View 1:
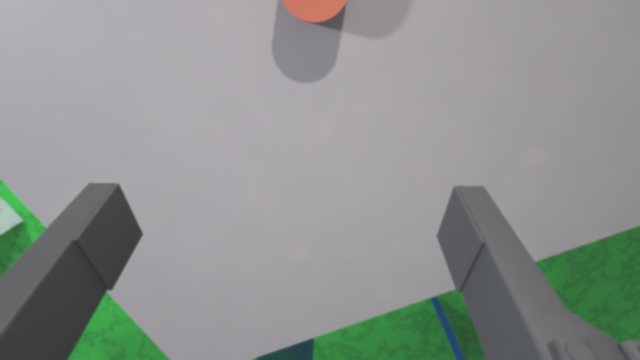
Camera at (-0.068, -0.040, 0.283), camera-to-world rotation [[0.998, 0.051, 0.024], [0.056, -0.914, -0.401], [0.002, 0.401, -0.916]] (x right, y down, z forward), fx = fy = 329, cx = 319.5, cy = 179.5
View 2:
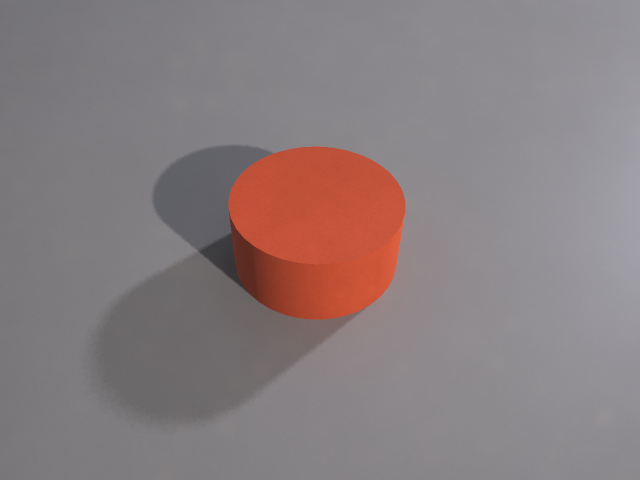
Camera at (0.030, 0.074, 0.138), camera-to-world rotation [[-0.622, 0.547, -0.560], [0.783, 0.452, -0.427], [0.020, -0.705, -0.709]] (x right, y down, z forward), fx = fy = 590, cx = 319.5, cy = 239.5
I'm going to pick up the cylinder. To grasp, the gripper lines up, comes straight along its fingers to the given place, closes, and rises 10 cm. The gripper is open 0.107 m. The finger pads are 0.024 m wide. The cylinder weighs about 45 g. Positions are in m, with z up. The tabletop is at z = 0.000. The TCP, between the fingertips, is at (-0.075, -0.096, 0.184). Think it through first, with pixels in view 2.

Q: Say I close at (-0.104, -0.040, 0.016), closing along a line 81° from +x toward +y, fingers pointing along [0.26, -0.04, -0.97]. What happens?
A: Open fingertips: (207, 73) and (408, 206)
Their height above the table: 0.016 m
Way in: a finger hits the cylinder at (403, 194).
Answer: A finger hits the cylinder on the way in.
